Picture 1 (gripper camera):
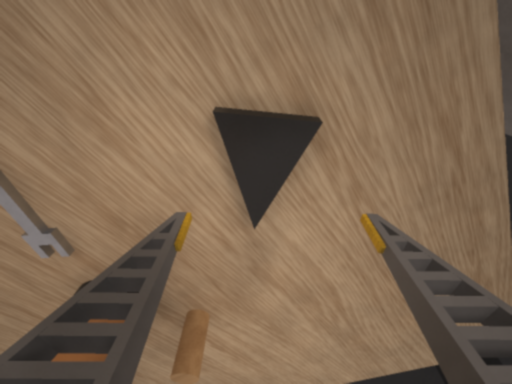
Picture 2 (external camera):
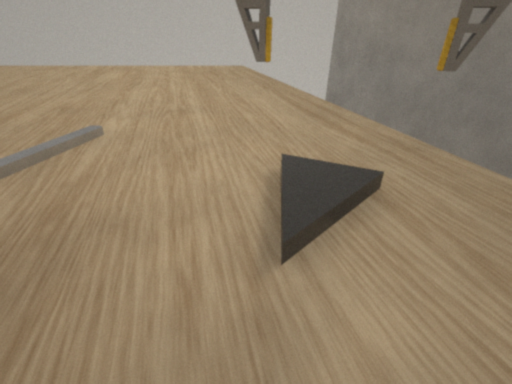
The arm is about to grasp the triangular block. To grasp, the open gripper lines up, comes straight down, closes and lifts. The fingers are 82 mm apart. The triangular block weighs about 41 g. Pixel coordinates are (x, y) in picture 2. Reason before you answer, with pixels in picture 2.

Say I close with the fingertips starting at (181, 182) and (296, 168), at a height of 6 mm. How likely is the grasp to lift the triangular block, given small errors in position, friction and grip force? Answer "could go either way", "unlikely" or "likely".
Way in: a finger hits the triangular block at (300, 160).
Answer: unlikely
